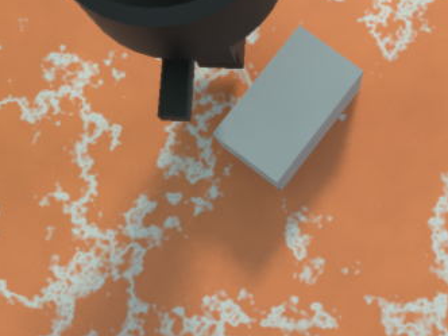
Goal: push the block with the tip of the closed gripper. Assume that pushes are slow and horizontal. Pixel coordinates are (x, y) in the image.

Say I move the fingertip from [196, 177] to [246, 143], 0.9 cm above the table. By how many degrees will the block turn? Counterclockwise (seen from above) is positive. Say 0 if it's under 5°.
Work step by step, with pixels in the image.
In the image, it goes mostly right.
The center of mass is at [290, 110].
The push's line passes through the center of mass.
Pushing right, through the center of mass, slides it with almost no turn.
Answer: 0
